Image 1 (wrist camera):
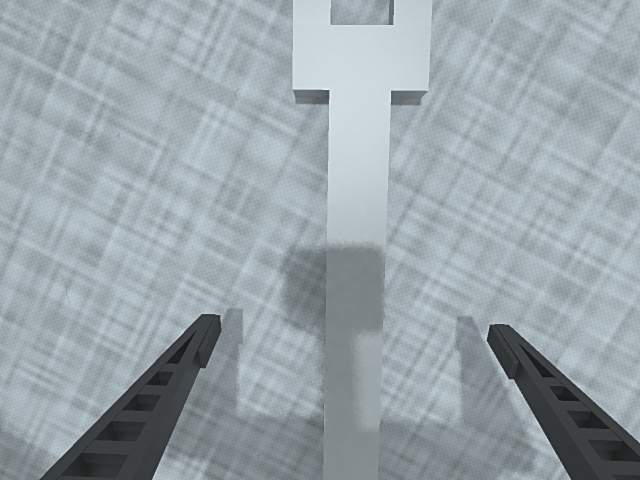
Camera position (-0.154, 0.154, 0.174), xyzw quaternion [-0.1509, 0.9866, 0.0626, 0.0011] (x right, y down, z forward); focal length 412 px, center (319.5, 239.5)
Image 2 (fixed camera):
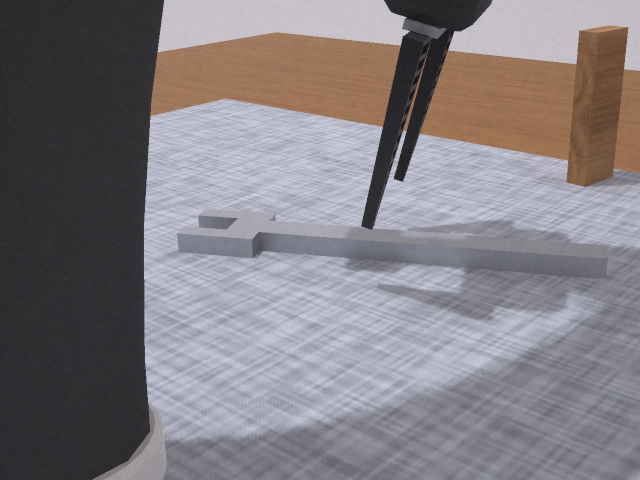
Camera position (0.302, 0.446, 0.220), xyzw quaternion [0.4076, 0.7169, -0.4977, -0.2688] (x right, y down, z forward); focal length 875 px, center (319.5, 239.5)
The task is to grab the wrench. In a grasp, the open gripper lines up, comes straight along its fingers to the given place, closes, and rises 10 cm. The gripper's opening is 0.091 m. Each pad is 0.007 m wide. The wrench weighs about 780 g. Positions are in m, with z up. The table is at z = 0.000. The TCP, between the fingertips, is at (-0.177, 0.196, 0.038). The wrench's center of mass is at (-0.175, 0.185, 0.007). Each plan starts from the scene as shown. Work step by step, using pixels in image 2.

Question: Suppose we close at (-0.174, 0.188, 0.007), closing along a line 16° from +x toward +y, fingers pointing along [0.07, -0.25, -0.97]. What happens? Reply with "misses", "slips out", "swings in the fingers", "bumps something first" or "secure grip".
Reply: Open fingertips: (355, 270) and (385, 221)
Their height above the table: 0.007 m
Way in: clear.
The fingers overlap it by 0.008 m from their tips.
Width at the pads: 0.023 m
Once gripped, the pads press on it head-on.
Weight: about 780 g
Center of mass: (368, 243)
The pads can hold that.
Answer: secure grip

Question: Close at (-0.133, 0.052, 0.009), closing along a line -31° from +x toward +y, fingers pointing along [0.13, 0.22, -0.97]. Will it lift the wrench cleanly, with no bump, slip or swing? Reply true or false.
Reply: Open fingertips: (108, 239) and (232, 216)
Their height above the table: 0.009 m
Way in: clear.
The fingers overlap it by 0.006 m from their tips.
They only catch its edge, so the first finger pushes it aside.
Answer: false

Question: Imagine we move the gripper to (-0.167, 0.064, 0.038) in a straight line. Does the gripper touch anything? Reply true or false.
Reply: Path of the gripper's tip: (384, 201) to (213, 176)
Height above the table: 0.038 m to 0.038 m
Nothing is in the way.
Answer: false

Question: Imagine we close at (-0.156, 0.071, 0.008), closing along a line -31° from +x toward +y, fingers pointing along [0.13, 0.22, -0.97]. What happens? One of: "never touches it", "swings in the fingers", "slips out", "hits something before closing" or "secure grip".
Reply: Open fingertips: (153, 234) and (273, 211)
Their height above the table: 0.008 m
Way in: clear.
The fingers overlap it by 0.007 m from their tips.
Width at the pads: 0.027 m
Once gripped, the pads press on it about 25° from head-on.
Weight: about 780 g
Center of mass: (368, 243)
That's more twist than the pads can resist.
Answer: swings in the fingers

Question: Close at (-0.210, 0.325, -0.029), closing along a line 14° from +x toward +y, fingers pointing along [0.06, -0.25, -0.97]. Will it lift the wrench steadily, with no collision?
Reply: Open fingertips: (585, 349) and (590, 288)
Their height above the table: -0.029 m
Way in: a finger hits the table at (611, 250).
Answer: No.

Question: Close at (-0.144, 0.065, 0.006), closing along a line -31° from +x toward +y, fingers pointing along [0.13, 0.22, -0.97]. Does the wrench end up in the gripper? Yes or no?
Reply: Open fingertips: (134, 241) and (256, 217)
Their height above the table: 0.006 m
Way in: clear.
The fingers overlap it by 0.009 m from their tips.
They meet a corner or a slope.
That's too steep for friction to hold.
Answer: No
